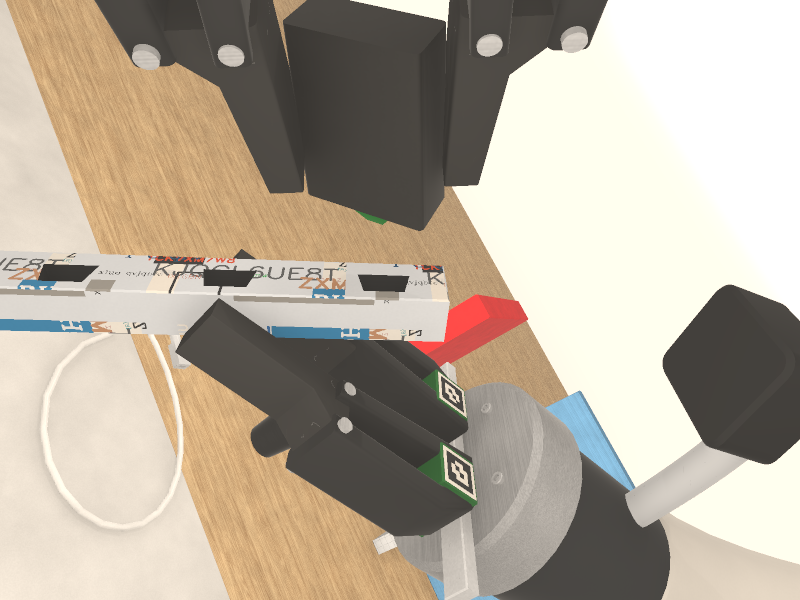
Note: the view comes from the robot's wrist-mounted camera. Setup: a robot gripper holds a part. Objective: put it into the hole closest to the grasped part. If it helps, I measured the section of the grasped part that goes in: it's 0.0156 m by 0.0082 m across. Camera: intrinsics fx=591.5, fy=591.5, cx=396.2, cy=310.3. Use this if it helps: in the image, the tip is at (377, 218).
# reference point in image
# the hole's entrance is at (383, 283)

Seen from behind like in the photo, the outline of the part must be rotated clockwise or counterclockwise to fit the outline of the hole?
counterclockwise

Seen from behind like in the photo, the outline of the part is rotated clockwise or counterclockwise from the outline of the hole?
clockwise

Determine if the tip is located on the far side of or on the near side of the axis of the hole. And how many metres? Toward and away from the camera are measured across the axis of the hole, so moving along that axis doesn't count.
Far side, 0.005 m

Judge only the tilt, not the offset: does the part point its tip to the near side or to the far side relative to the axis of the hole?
Far side

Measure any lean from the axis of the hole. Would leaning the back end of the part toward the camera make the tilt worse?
Yes
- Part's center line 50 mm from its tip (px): (366, 55)
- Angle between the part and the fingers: 14.9°
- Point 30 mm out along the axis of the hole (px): (389, 193)
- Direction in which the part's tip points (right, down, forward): [0.03, 0.60, 0.80]

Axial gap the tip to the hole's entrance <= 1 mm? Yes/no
No
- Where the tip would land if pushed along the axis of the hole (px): (374, 273)
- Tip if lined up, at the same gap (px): (387, 227)
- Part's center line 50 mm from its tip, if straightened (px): (386, 33)
